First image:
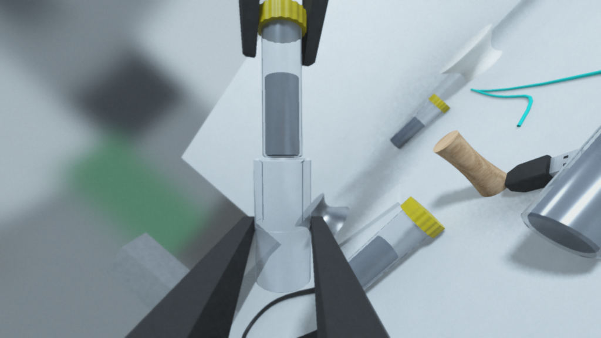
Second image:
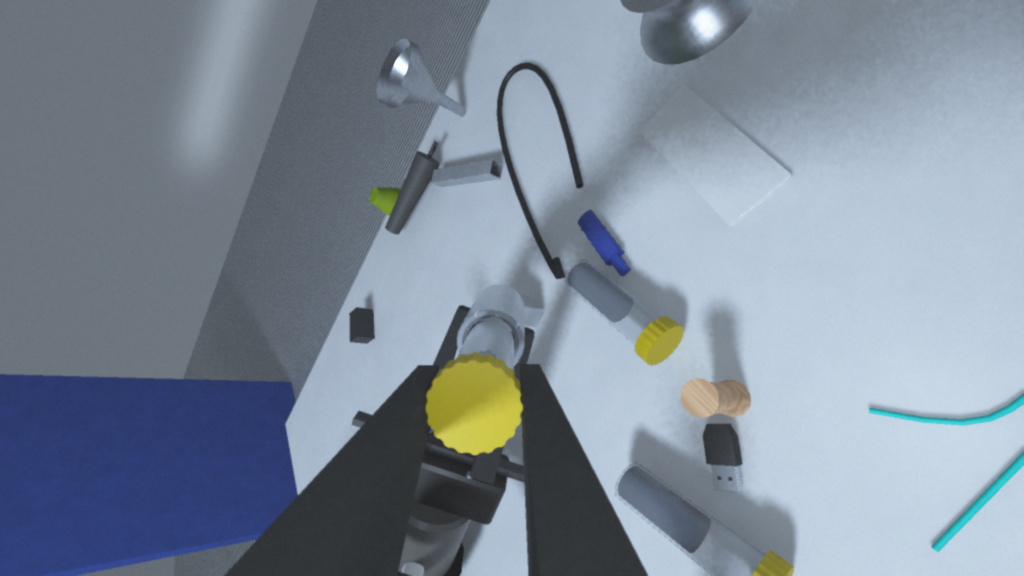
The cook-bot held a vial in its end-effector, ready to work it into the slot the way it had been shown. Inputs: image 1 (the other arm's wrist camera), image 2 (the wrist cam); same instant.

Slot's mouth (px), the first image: (282, 158)
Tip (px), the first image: (282, 157)
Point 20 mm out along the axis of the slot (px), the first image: (282, 123)
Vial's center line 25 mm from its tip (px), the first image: (282, 113)
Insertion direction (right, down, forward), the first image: [0.00, 1.00, 0.09]
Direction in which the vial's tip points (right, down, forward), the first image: [0.01, 1.00, 0.01]
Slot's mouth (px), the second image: (490, 342)
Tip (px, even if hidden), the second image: (490, 343)
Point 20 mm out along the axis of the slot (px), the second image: (486, 356)
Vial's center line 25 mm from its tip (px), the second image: (486, 357)
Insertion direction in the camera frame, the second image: [0.03, -0.18, 0.98]
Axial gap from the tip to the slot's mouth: 0.9 mm
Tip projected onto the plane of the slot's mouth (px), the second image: (490, 343)
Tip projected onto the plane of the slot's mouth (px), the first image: (282, 158)
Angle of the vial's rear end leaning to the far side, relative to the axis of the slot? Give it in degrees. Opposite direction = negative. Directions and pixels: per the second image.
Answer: -5
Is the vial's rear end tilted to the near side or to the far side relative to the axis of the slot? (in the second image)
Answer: Near side
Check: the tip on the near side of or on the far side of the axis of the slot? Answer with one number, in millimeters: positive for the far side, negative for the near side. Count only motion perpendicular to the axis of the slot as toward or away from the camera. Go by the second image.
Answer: 0.3
